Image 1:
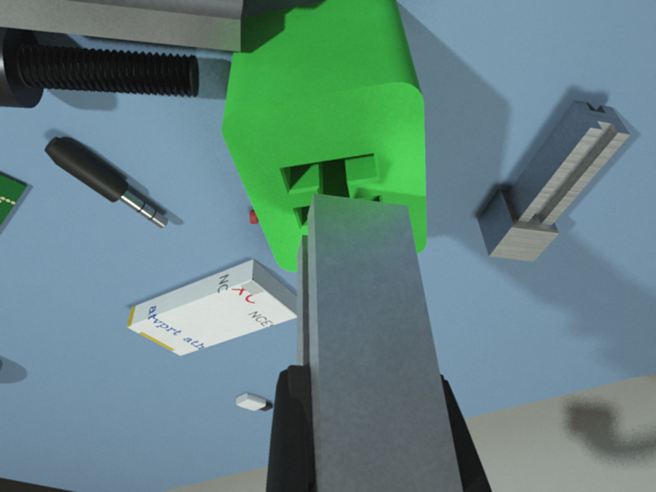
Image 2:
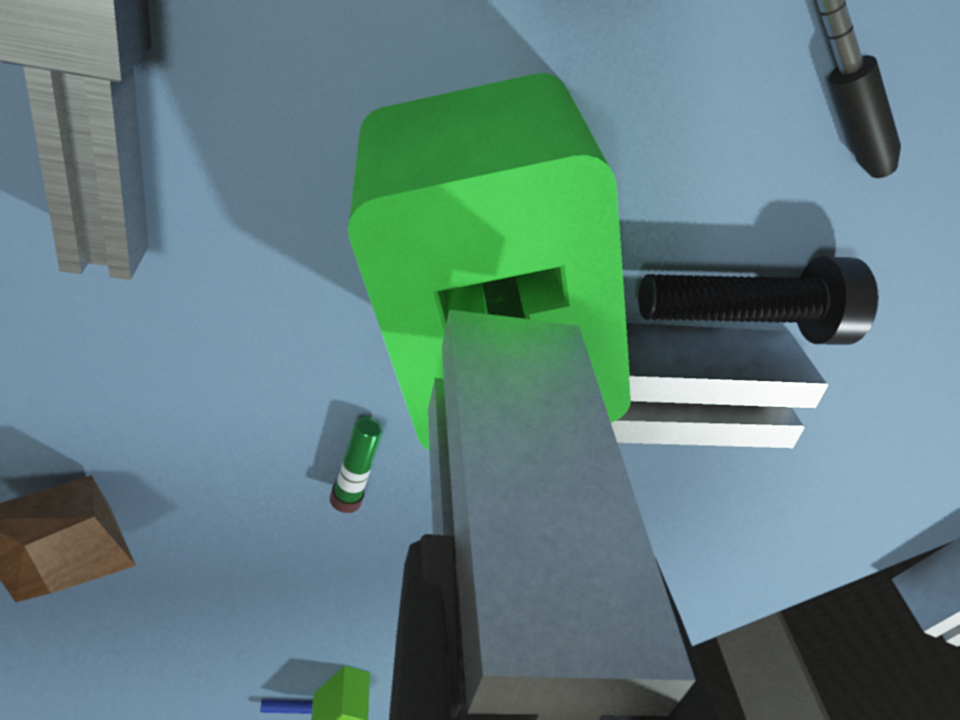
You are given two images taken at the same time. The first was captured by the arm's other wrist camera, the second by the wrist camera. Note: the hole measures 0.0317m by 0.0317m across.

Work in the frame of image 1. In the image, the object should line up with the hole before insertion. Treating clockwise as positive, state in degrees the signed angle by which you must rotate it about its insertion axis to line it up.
-22°
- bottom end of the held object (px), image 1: [349, 230]
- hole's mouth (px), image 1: [335, 194]
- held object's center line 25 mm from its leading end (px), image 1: [354, 291]
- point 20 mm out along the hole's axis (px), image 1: [338, 236]
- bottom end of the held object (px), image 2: [500, 369]
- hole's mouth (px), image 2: [508, 330]
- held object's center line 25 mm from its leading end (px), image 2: [512, 441]
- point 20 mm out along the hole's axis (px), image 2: [518, 379]
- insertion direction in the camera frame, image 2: [-0.08, -0.63, 0.78]
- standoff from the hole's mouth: 1.68 cm
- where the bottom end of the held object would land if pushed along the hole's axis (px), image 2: [493, 328]
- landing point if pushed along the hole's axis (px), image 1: [346, 195]
